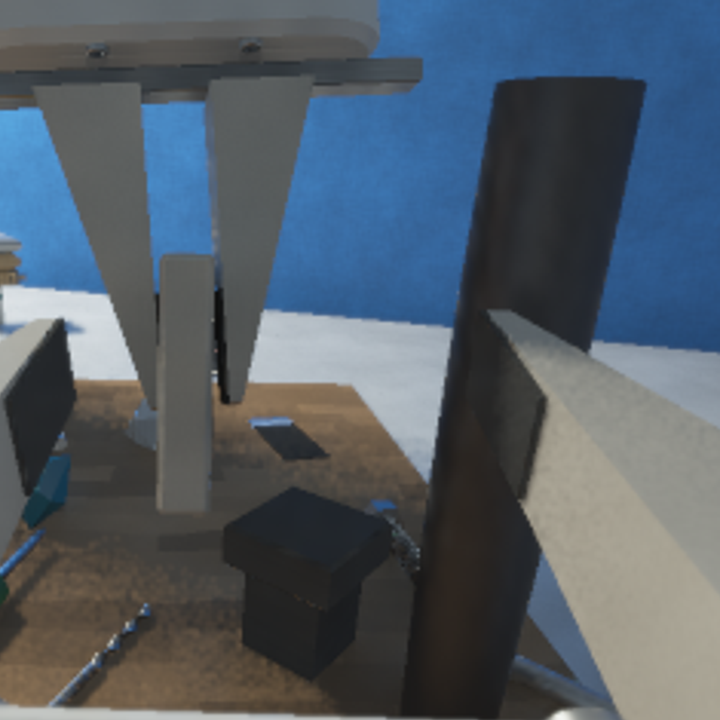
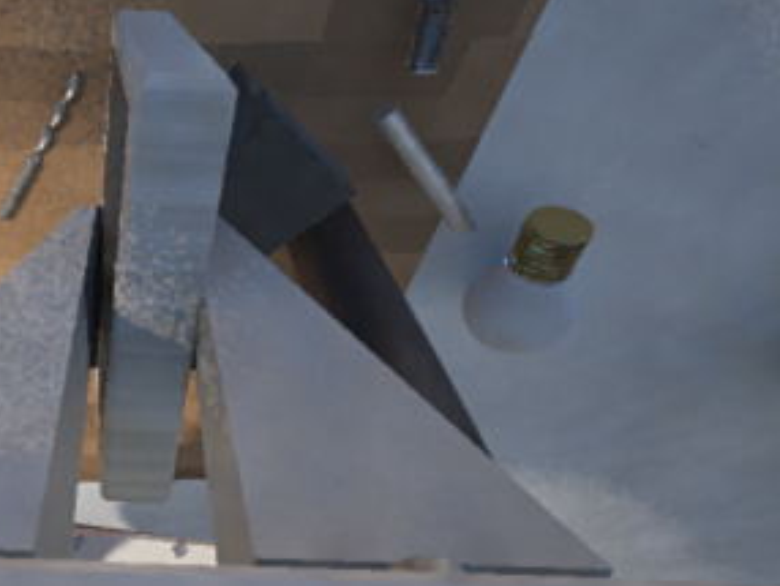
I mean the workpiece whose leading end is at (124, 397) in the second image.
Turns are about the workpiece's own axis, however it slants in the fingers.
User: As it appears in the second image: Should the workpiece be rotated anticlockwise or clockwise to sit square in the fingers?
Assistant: clockwise
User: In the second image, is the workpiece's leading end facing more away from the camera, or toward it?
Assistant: away
